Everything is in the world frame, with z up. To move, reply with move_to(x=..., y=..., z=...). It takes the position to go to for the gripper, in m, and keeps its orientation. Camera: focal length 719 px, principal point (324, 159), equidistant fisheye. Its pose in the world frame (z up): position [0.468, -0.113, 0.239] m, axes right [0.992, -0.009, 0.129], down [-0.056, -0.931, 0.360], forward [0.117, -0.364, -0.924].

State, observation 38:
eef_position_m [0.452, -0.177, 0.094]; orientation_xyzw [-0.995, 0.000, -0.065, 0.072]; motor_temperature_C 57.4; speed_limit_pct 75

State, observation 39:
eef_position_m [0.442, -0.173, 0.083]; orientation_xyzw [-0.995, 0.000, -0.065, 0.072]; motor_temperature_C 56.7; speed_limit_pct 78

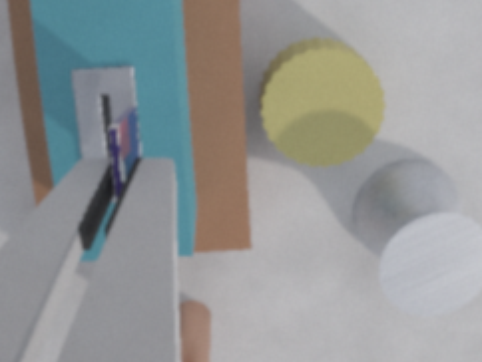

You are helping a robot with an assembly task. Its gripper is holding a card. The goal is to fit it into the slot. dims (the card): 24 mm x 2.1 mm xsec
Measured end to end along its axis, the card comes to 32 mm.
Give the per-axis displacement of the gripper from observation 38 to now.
[-0.010, 0.004, -0.011]
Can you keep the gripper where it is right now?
move_to(x=0.442, y=-0.173, z=0.083)
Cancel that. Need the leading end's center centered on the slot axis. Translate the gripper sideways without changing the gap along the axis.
move_to(x=0.434, y=-0.172, z=0.083)
